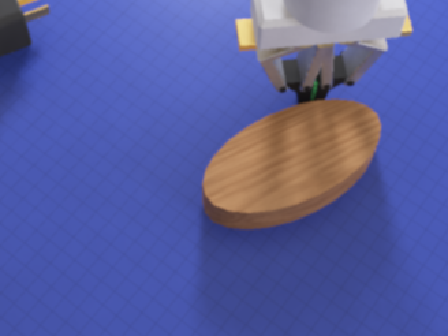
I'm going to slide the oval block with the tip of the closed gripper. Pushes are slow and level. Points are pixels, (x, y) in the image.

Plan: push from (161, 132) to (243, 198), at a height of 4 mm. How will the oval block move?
It slides, and turns counterclockwise by about 35° (seen from above).
